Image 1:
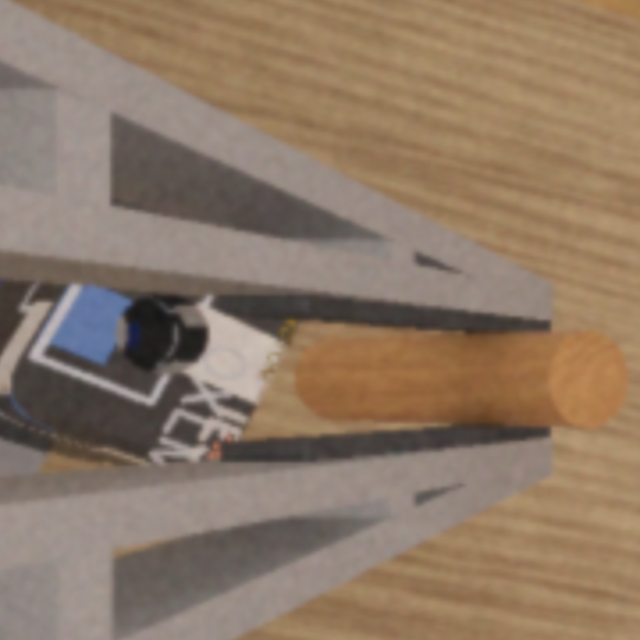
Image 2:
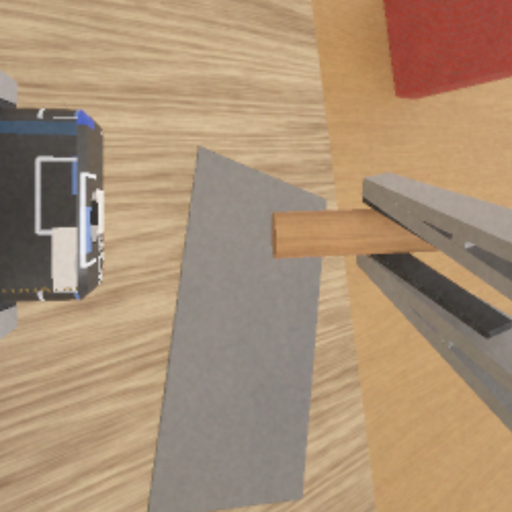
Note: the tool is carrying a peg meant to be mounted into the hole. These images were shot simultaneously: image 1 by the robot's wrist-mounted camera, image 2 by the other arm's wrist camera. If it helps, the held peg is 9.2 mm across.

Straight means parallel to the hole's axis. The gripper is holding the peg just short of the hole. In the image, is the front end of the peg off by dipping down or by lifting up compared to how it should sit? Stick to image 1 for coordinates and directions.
down
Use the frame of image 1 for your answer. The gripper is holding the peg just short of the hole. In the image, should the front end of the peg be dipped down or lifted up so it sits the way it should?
up
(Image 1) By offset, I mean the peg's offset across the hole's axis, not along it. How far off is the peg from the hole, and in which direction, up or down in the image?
4.2 mm down
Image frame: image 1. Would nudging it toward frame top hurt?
No
